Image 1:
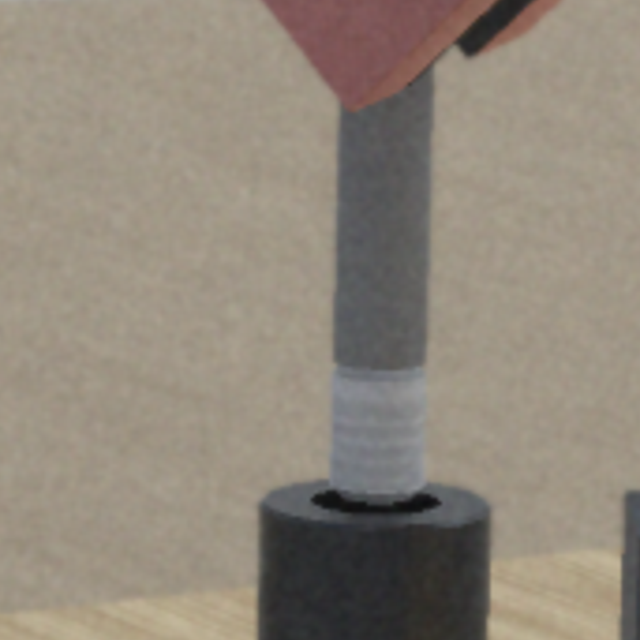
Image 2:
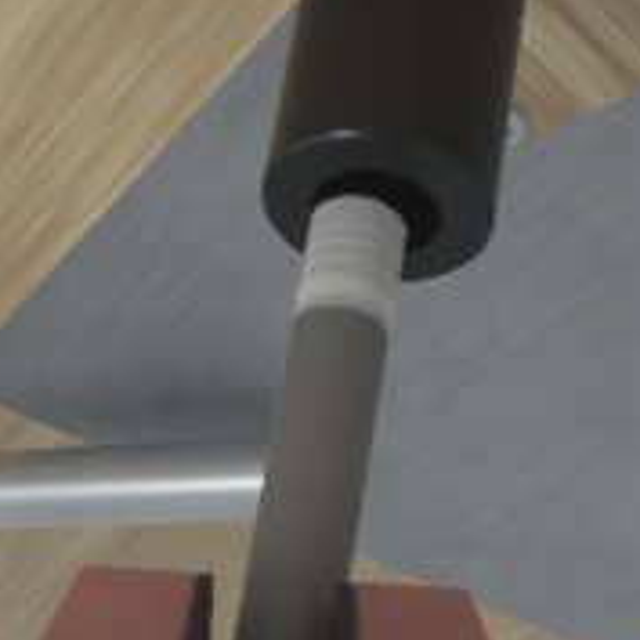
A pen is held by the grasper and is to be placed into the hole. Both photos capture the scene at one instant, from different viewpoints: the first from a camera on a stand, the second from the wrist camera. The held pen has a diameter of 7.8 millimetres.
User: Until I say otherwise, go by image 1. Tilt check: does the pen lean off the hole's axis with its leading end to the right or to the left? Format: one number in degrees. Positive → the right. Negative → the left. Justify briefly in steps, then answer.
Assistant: Leading end at (376, 495)
30 mm back along its center line: (385, 134)
If it were straight, that would be at (385, 134)
The difference has a component of 0.4 px to the right
At about 12.33 px/mm, that's 0.4 / 12.33 = 0.0 mm
Its rear end leans asin(0.0 / 30) = 0° that way
Answer: 0
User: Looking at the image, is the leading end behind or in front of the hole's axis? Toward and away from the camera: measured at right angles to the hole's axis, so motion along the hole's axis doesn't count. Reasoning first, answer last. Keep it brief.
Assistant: Image 1: leading end at (376, 495), hole at (375, 501)
Image 2: leading end at (360, 218), hole at (376, 213)
Let g be the gap along the axis, d the offset away from image 1's camera, and s the offset to the right in image 1
s ≈ 0.1 mm
In image 1 it looks 0.5 mm out along the axis: 0.98 g + 0.21 d = 0.5
In image 2 it looks -1.2 mm across the axis (right is positive): -0.85 d - 0.53 s = -1.2
Solving: g = 0.2 mm, d = 1.3 mm
Answer: Behind
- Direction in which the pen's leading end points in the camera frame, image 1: [-0.04, 0.98, 0.21]
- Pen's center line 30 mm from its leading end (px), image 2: (304, 542)
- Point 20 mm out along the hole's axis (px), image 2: (341, 424)
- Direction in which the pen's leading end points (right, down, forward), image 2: [0.15, -0.91, 0.38]
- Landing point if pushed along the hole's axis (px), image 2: (360, 216)
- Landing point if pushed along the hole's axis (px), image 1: (376, 497)
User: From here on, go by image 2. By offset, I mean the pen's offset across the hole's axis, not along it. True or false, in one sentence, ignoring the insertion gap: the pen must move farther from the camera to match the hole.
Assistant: False, it must not move farther from the camera.
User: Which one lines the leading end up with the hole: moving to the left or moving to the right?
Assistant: Right
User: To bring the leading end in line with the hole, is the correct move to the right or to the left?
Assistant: Right
